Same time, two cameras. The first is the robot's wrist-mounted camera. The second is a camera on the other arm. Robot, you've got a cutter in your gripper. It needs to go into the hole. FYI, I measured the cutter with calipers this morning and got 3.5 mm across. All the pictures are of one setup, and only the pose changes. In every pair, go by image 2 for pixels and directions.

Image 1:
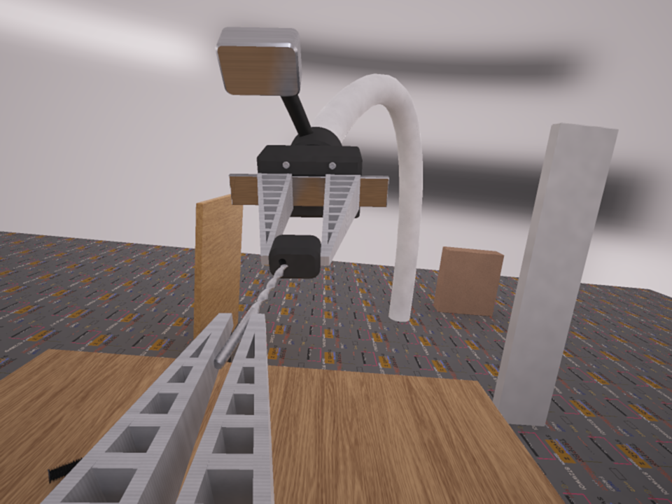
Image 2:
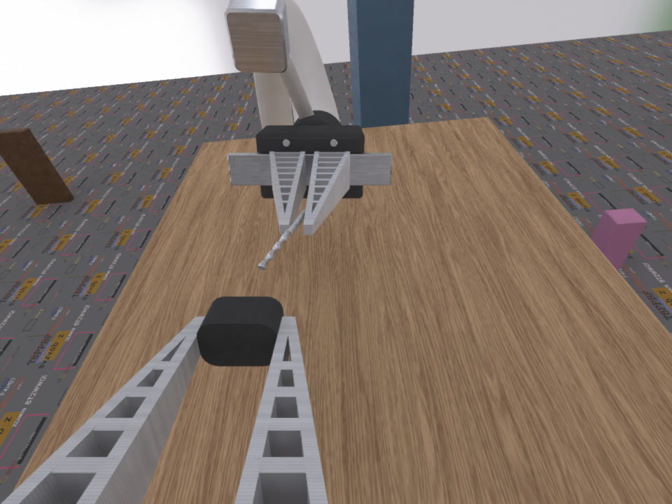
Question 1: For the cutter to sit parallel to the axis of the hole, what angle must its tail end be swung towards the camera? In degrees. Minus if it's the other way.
-4

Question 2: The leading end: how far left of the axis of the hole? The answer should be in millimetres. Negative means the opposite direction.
6

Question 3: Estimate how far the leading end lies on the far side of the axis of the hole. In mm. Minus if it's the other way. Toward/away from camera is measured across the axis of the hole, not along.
-5
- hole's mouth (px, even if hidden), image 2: [264, 308]
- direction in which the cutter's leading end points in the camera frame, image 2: [-0.20, 0.45, -0.87]
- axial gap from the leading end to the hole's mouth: 16 mm

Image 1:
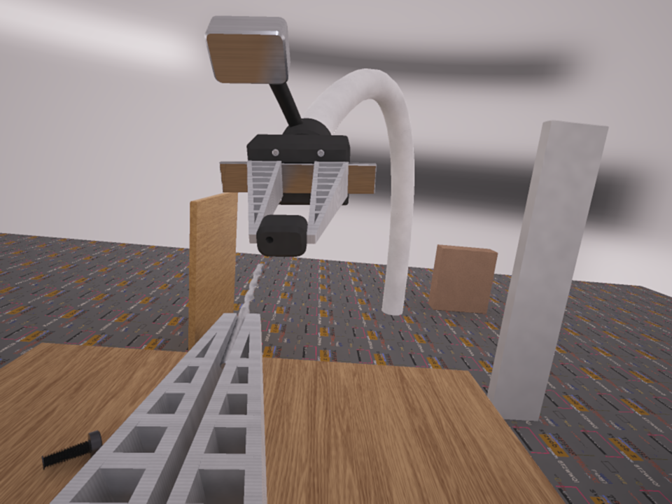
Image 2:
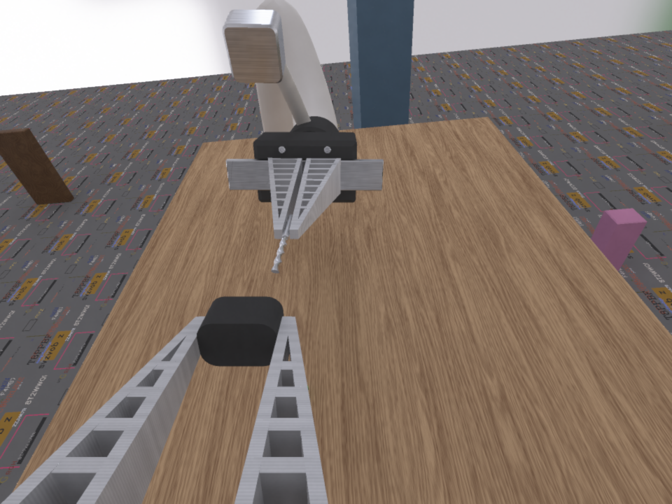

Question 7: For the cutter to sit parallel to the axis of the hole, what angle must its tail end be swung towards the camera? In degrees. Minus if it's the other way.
0

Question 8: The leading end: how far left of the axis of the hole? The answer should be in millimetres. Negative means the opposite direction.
0

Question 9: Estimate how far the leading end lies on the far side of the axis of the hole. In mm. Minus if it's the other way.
0
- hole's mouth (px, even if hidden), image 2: [264, 308]
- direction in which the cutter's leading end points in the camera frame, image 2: [0.00, 0.46, -0.89]
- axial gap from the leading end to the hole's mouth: 26 mm
